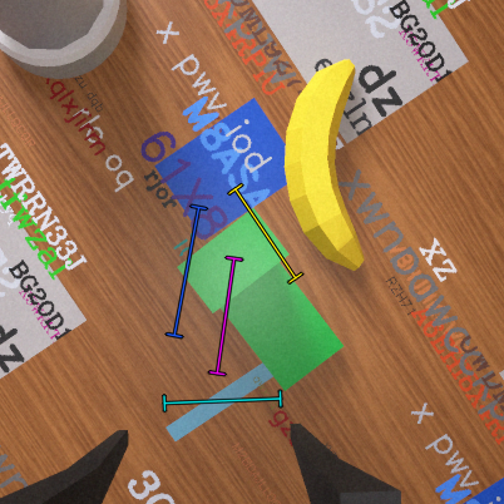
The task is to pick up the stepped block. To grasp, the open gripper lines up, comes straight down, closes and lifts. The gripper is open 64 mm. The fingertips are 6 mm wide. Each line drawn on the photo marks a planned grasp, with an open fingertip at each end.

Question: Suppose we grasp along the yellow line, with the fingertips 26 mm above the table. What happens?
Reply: It's held firmly, and lifts cleanly.
